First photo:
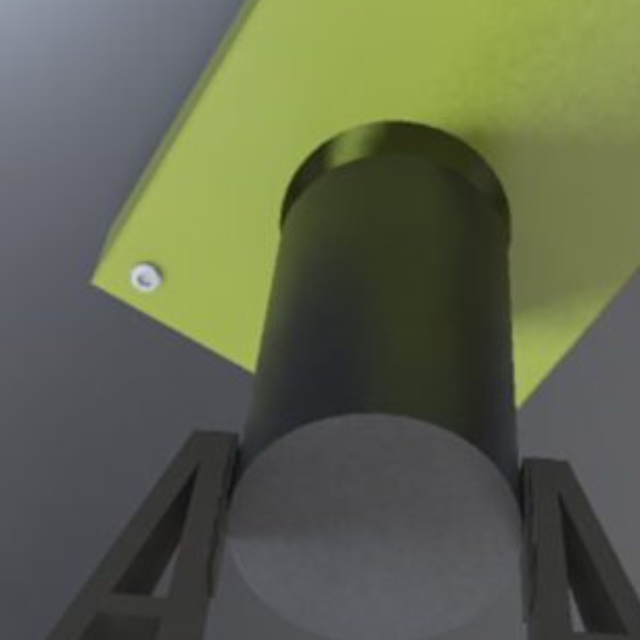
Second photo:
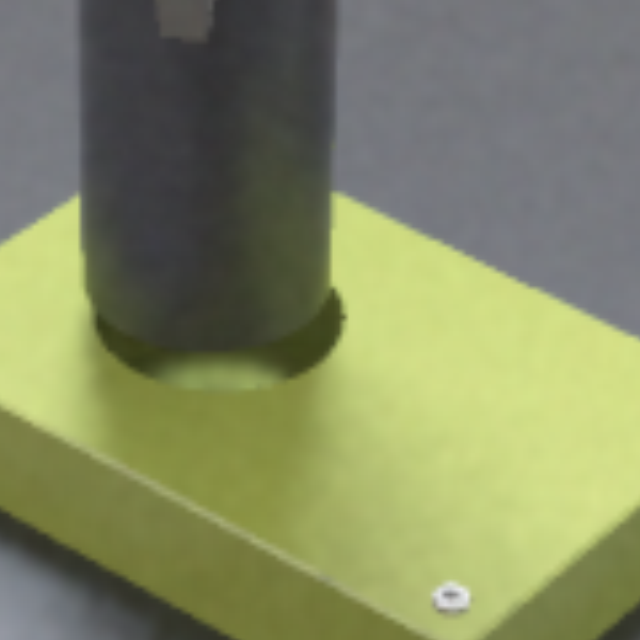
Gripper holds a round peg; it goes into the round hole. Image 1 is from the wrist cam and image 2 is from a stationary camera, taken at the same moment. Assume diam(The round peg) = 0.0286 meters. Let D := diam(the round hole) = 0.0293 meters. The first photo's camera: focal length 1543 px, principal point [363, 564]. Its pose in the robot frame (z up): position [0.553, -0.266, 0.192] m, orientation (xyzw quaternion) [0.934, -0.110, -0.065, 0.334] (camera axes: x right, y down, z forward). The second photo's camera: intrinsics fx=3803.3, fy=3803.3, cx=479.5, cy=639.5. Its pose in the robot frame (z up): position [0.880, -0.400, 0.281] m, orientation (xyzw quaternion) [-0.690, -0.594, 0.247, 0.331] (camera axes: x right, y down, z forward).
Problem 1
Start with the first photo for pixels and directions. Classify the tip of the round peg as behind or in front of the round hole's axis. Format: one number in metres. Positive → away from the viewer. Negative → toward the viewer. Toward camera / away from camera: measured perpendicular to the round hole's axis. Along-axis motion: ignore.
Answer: 0.0016
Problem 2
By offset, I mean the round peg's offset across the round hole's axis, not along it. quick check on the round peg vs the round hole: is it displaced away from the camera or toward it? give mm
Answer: away from the camera, 1.6 mm
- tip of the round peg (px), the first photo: [393, 261]
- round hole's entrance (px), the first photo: [395, 231]
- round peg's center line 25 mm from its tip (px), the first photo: [385, 370]
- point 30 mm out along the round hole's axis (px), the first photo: [386, 358]
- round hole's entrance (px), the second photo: [219, 314]
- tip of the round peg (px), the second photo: [206, 277]
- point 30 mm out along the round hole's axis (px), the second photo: [221, 96]
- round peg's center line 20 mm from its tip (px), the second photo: [207, 132]
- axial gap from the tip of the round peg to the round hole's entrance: 0.0051 m
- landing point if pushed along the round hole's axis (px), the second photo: [206, 312]
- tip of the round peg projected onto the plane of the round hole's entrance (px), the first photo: [394, 242]
